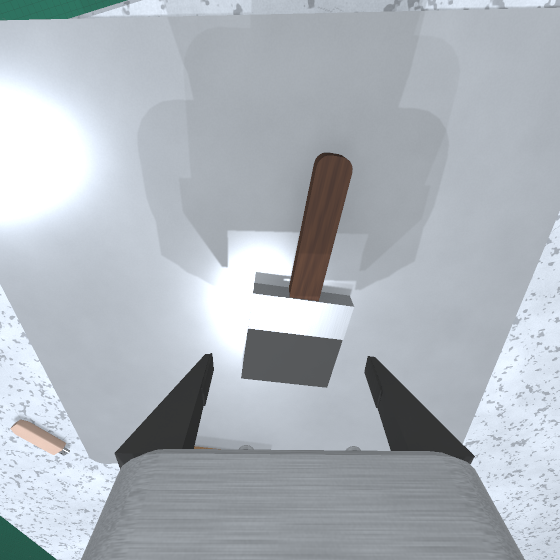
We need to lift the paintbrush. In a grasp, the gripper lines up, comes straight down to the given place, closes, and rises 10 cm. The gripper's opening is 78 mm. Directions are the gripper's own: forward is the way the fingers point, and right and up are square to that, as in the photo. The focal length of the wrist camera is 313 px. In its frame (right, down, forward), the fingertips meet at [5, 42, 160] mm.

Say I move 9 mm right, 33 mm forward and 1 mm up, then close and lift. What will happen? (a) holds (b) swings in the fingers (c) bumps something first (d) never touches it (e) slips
d
